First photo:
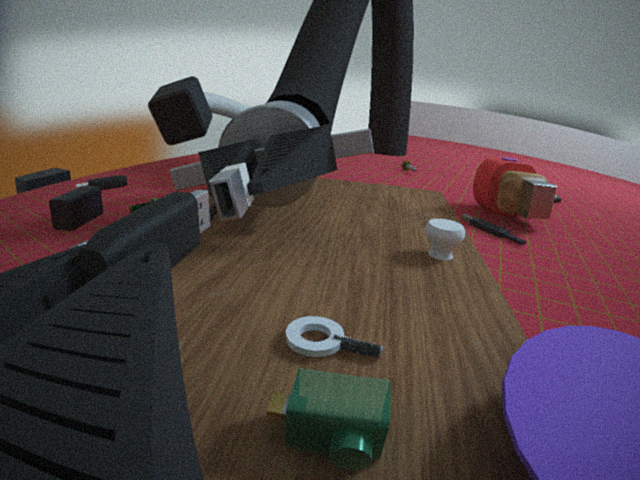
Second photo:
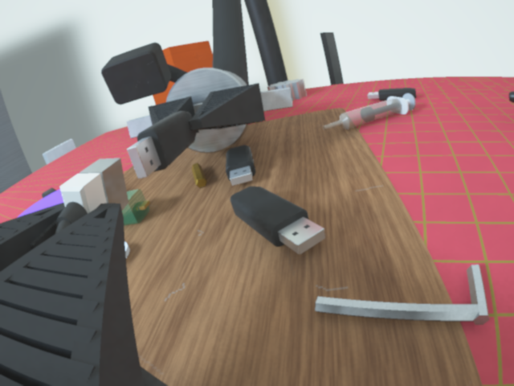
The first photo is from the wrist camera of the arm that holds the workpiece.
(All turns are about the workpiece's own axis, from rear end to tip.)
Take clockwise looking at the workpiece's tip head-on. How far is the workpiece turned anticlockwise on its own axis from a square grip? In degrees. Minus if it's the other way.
4
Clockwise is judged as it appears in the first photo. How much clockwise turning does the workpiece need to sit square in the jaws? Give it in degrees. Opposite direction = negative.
-4
